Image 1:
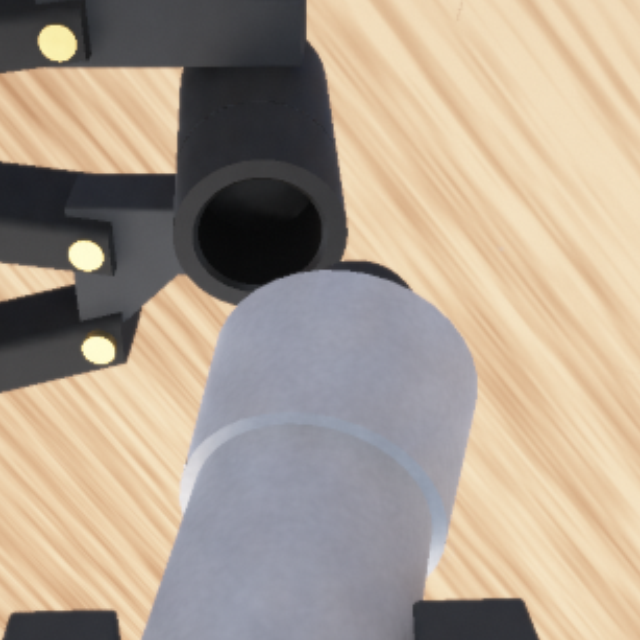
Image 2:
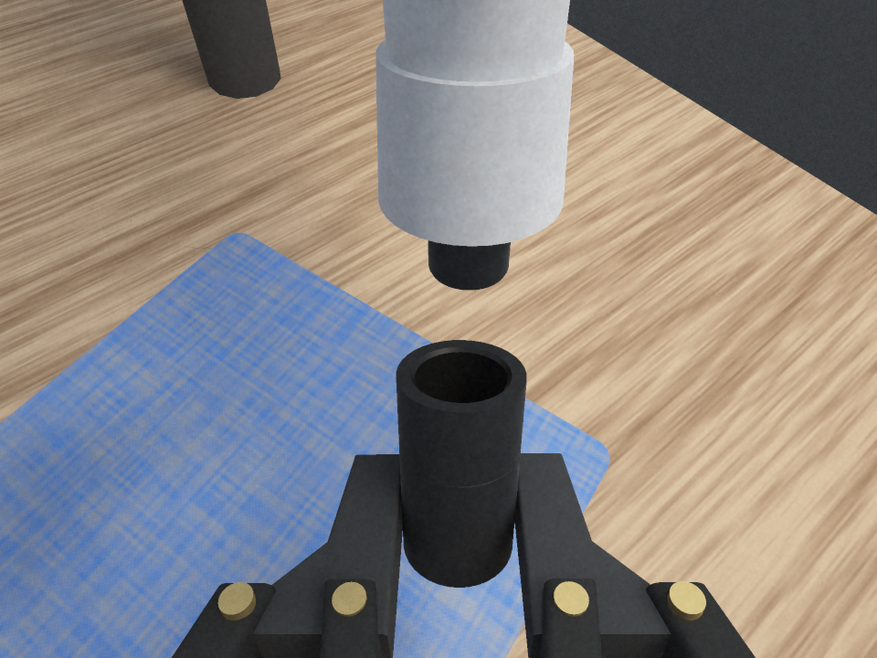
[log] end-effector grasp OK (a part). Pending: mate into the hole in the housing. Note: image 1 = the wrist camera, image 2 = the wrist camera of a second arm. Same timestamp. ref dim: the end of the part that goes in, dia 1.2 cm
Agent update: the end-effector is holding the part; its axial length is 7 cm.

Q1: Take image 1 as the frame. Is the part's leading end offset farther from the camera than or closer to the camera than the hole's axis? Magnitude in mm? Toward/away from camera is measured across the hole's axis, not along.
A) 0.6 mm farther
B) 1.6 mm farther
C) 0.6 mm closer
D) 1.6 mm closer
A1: B
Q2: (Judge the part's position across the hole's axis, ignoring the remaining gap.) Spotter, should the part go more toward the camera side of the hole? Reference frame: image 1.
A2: Yes
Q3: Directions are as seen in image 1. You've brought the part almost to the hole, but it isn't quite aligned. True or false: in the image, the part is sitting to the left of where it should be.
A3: False
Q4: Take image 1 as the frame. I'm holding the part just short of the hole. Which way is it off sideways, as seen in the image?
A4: Right.
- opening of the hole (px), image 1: [260, 236]
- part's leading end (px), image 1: [360, 306]
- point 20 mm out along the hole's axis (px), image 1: [265, 348]
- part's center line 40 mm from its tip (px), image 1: [291, 597]
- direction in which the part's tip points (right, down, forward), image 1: [0.24, -0.59, 0.77]
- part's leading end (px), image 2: [468, 266]
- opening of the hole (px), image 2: [461, 372]
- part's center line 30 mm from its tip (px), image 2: [474, 57]
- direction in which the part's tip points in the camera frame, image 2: [0.01, 0.74, 0.67]
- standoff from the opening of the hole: 12.6 mm
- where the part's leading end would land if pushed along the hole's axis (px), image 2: [466, 339]
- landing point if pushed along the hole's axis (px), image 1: [350, 239]
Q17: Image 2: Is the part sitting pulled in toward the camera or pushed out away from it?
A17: Pushed out away from the camera, 9.9 mm.
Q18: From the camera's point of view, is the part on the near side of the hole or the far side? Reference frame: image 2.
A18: The far side.
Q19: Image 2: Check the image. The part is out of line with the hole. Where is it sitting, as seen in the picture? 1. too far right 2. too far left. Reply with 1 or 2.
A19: 1
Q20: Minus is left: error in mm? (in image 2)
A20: 0.7 mm
